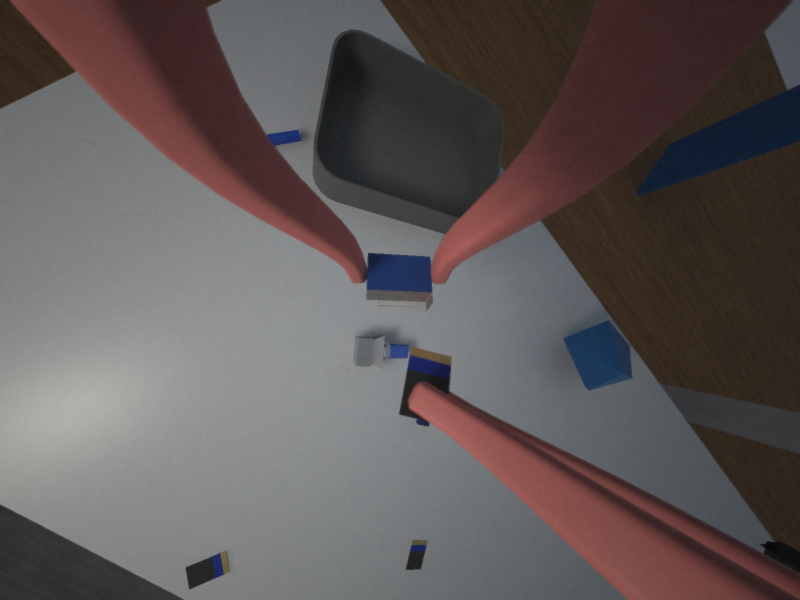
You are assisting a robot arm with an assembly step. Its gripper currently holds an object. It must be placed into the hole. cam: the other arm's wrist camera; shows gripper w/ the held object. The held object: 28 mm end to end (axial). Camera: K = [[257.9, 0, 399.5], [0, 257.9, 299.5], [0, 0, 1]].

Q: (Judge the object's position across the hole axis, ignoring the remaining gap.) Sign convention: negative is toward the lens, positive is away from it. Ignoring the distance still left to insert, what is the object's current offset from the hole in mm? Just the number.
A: -3.1

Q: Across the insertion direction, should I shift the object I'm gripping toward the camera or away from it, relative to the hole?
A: I should shift it away from the camera.

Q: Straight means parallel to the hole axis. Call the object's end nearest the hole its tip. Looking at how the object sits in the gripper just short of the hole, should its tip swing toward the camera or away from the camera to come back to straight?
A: Its tip should swing 20° toward the camera.

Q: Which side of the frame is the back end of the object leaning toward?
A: Left

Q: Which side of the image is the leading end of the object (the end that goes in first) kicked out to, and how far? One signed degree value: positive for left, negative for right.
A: -10°

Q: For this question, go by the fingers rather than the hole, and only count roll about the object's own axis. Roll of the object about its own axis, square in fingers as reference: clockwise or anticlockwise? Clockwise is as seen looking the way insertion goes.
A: clockwise

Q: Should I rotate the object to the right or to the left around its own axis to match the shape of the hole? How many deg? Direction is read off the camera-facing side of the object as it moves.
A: 0°

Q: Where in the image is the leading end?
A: [431, 352]

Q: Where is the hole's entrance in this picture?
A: [398, 306]

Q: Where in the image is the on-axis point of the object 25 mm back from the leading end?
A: [423, 413]

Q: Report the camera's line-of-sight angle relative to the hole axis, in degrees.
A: 71°

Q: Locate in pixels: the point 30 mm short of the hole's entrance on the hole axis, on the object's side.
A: [398, 372]

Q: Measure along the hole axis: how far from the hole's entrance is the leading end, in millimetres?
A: 21.9 mm

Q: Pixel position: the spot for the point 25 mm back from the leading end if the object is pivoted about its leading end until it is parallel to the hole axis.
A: [434, 416]

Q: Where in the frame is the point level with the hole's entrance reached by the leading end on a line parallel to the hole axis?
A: [429, 303]

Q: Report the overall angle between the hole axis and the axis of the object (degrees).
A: 22°
